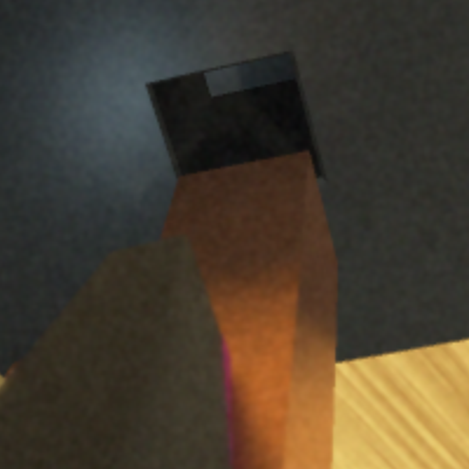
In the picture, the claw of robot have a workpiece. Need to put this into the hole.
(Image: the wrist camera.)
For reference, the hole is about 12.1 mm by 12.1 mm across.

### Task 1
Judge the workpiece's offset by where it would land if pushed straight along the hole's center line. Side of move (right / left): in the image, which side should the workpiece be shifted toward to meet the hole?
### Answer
Left
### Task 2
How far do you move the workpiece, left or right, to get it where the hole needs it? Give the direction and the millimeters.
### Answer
2.6 mm left
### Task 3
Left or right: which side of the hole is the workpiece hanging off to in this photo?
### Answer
right
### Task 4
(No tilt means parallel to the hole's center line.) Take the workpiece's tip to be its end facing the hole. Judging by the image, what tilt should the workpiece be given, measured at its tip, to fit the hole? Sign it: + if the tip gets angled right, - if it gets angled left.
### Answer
-2°
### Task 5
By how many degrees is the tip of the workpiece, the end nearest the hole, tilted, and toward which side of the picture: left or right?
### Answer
2° to the right
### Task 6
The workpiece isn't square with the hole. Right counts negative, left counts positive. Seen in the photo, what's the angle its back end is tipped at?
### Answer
2°
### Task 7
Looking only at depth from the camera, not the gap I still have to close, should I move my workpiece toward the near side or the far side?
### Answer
Toward the near side.
